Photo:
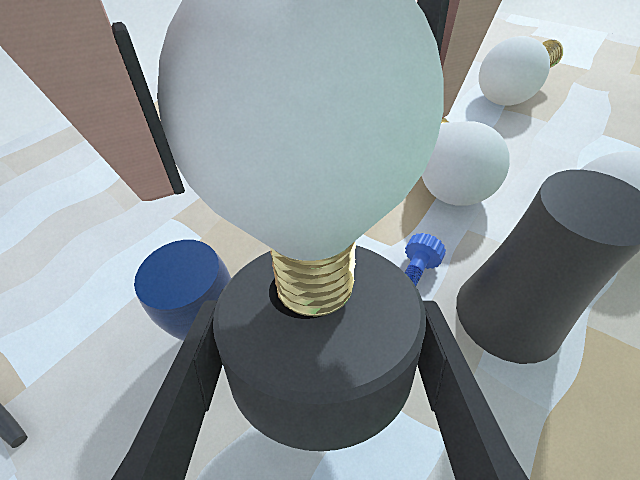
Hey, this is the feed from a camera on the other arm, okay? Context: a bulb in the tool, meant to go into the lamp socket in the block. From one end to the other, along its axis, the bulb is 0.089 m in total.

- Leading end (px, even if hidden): x=315, y=286
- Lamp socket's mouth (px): x=307, y=289
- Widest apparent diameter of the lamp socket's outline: 77 px
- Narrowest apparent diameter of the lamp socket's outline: 55 px
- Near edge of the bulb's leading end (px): x=317, y=315
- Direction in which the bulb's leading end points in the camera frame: [0.04, 0.73, 0.68]
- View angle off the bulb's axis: 40°
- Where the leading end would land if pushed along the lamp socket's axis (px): x=315, y=298

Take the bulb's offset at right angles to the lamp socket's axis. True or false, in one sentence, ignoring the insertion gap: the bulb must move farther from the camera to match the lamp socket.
True, it must move farther from the camera.

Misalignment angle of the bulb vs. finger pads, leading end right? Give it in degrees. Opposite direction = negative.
0

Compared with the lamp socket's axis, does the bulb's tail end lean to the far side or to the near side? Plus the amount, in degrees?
Near side, 6°

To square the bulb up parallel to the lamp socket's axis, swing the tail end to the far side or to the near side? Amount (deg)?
Far side, 6°

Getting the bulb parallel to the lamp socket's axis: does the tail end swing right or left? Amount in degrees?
Right, 1°

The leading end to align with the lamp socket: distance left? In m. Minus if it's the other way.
+0.0028

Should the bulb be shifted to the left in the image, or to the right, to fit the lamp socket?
It should be shifted to the left.
